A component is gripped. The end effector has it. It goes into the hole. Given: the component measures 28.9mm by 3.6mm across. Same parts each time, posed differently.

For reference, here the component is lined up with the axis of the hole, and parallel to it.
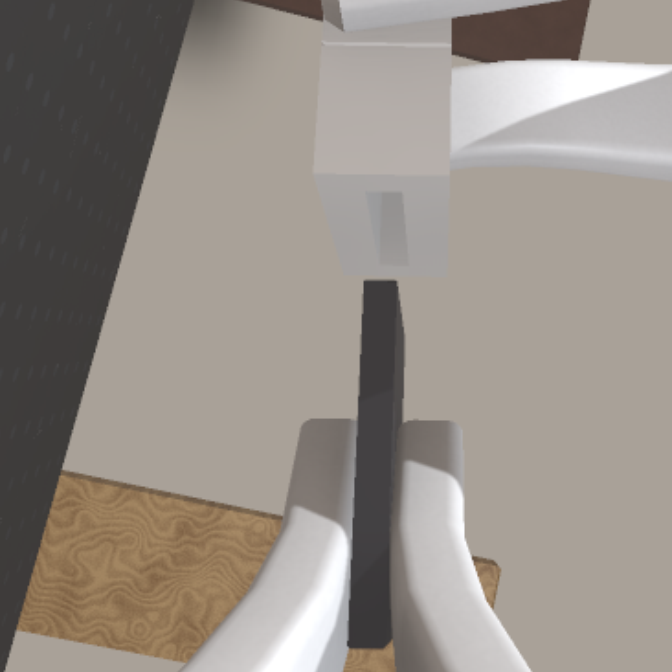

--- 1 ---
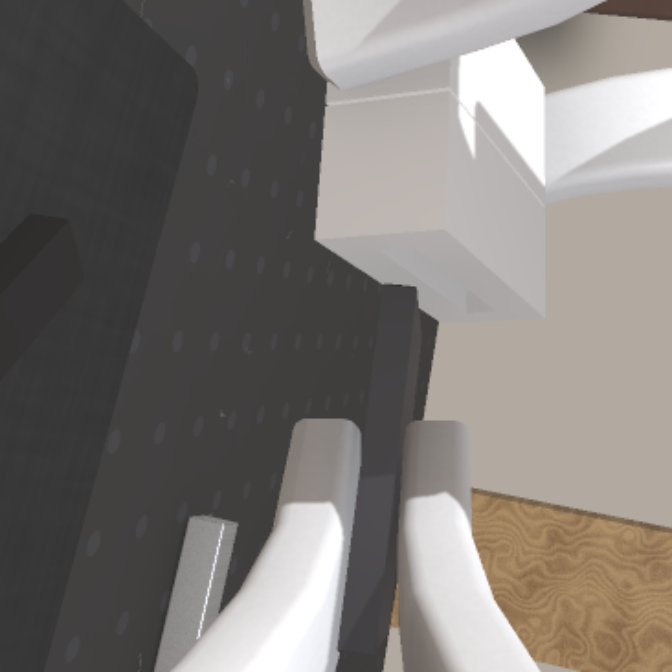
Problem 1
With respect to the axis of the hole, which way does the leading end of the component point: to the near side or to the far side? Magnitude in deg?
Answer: near side, 2°
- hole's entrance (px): [443, 283]
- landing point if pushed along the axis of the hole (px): [405, 285]
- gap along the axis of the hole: 3.3 mm

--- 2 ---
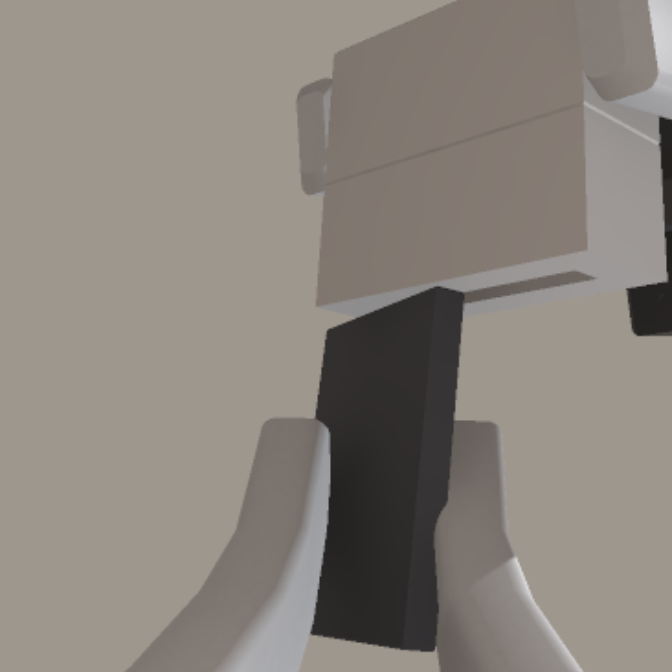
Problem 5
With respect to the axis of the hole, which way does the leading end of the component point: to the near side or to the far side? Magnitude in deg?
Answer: far side, 1°
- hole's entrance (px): [480, 295]
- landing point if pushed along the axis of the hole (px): [390, 309]
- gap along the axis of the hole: 0.4 mm

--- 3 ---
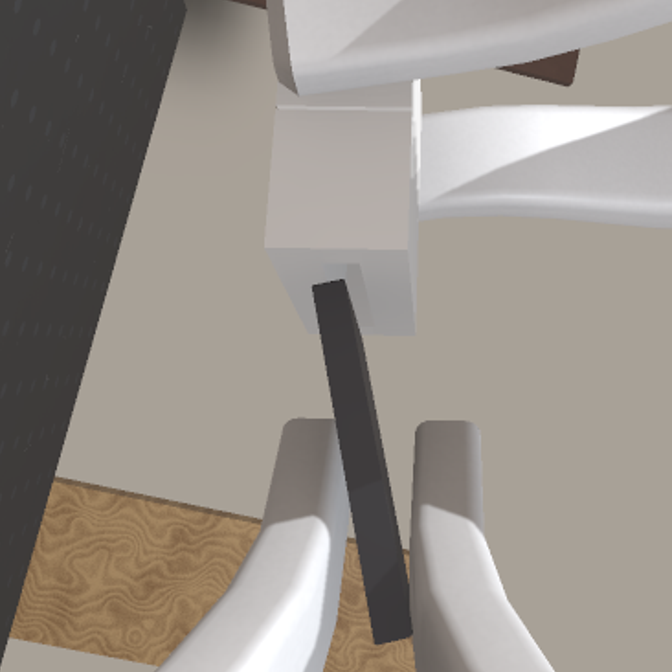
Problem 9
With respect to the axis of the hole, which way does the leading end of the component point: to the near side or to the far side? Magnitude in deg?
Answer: far side, 2°
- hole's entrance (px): [350, 298]
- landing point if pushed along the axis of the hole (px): [340, 302]
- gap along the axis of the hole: 1.4 mm

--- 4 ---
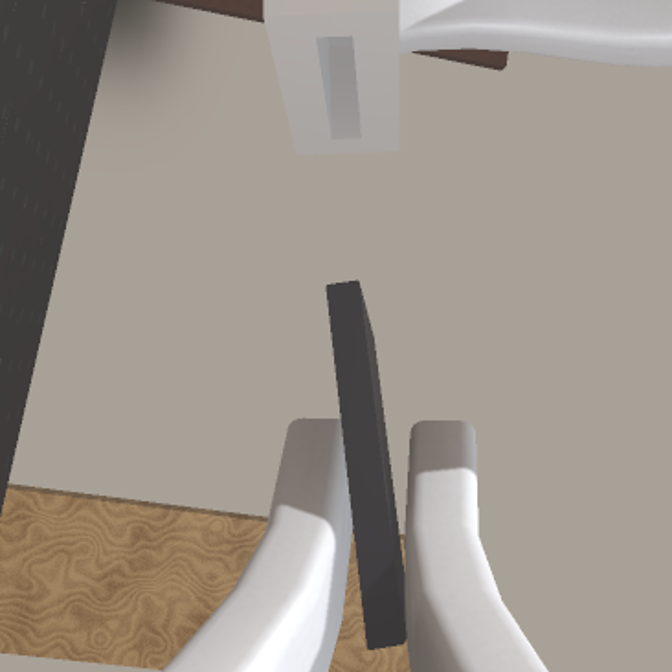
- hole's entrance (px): [341, 93]
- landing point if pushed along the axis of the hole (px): [346, 111]
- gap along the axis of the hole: 26.7 mm

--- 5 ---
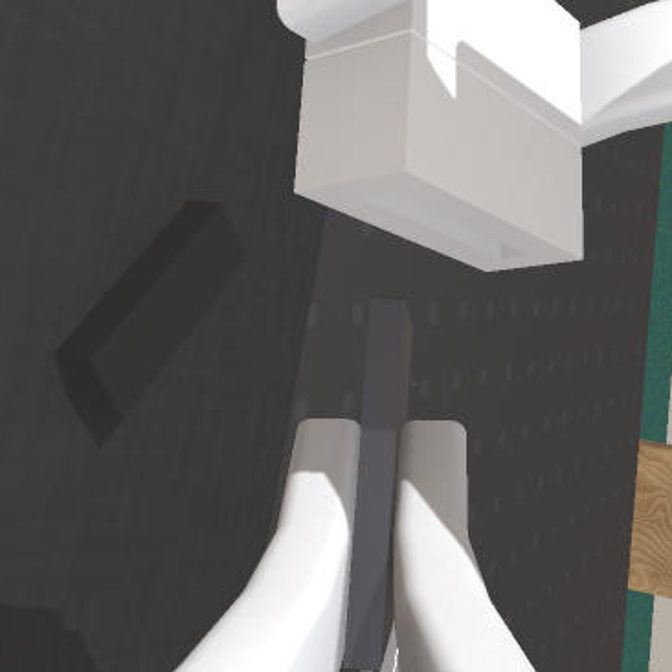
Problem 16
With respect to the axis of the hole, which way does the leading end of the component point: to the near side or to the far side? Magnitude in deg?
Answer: near side, 5°
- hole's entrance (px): [452, 229]
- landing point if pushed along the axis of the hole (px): [397, 235]
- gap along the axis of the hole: 9.4 mm

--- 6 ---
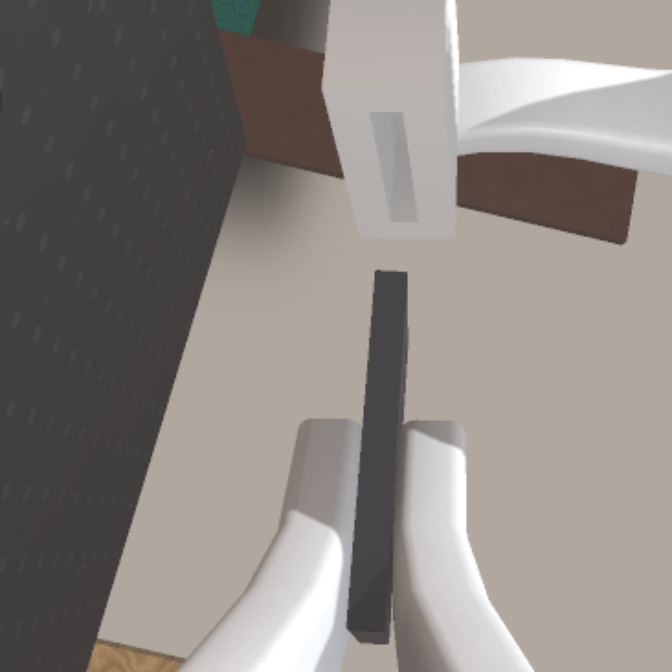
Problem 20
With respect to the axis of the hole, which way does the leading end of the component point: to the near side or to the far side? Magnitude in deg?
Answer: near side, 5°
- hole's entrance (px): [396, 171]
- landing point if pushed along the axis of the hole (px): [401, 155]
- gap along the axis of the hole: 22.5 mm

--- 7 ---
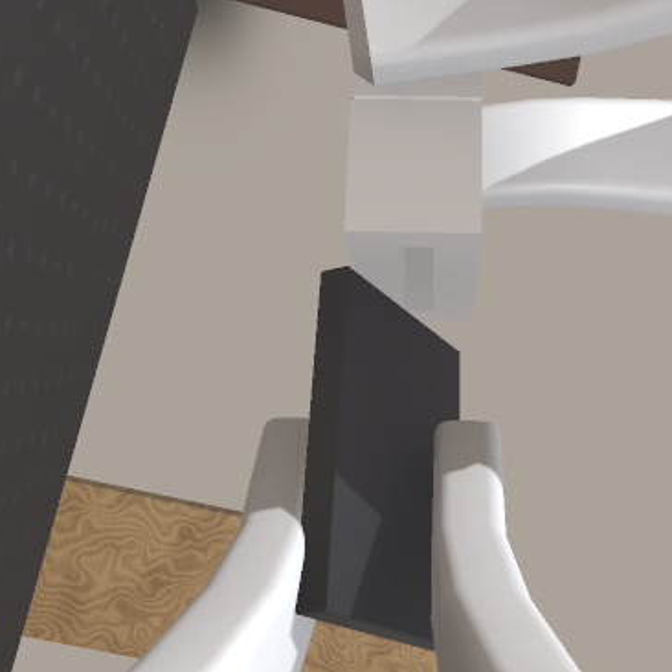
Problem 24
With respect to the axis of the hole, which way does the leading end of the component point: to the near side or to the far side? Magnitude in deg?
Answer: far side, 10°
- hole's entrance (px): [416, 282]
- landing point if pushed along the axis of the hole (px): [397, 285]
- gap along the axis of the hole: 3.6 mm
